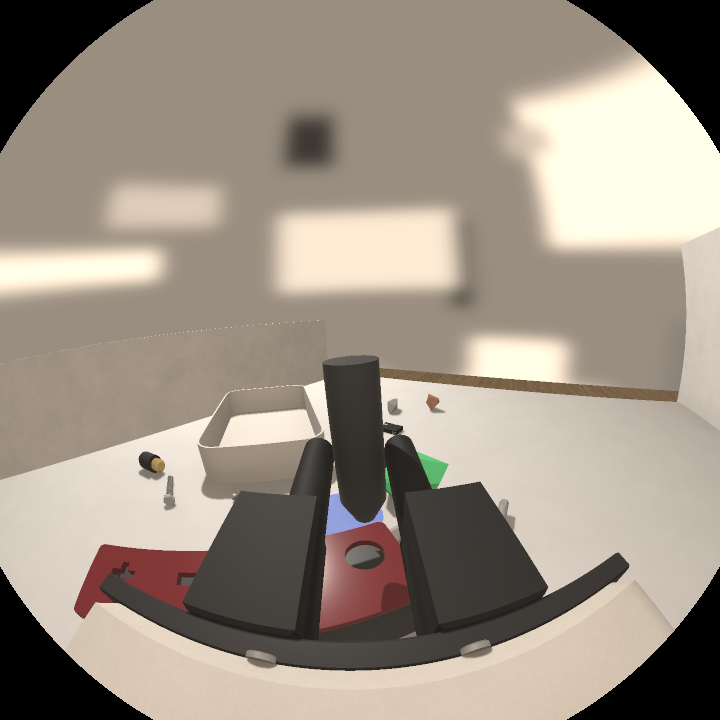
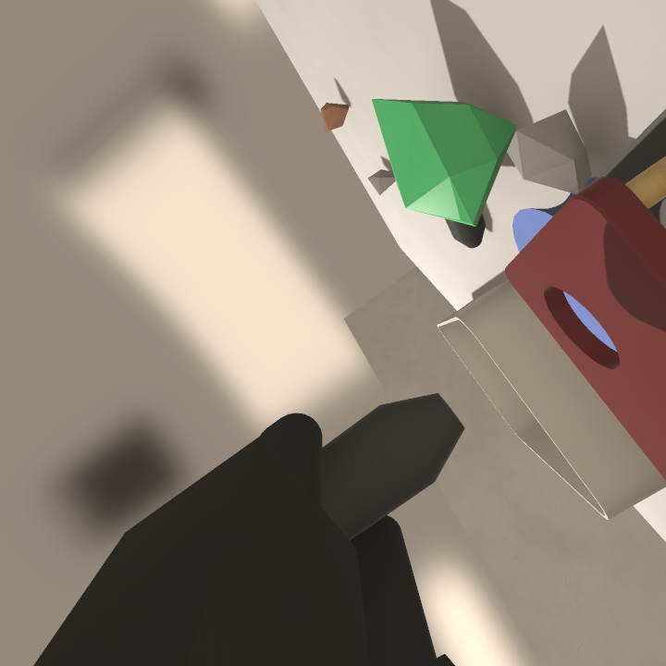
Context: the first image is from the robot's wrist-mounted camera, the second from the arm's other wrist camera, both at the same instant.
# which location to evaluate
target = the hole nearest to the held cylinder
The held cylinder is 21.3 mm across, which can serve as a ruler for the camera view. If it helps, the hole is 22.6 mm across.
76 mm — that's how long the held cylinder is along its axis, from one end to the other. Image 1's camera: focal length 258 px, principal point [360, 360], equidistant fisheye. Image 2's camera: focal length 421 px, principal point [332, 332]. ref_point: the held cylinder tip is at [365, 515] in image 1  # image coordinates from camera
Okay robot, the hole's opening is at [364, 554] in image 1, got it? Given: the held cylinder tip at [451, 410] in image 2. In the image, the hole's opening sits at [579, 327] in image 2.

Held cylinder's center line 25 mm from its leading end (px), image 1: [361, 475]
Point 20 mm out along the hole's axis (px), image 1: [364, 532]
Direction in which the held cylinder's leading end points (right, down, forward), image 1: [0.08, 0.98, 0.16]
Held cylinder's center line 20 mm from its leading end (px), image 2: [382, 459]
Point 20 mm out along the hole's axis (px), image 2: [502, 377]
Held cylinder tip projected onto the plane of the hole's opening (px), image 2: [580, 325]
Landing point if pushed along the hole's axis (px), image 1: [366, 555]

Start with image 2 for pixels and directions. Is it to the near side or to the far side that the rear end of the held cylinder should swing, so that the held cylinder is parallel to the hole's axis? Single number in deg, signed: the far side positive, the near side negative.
-1

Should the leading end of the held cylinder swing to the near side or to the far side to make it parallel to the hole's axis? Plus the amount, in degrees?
Far side, 1°

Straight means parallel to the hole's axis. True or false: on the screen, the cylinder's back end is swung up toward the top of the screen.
False

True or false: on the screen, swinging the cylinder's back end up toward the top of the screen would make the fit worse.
False
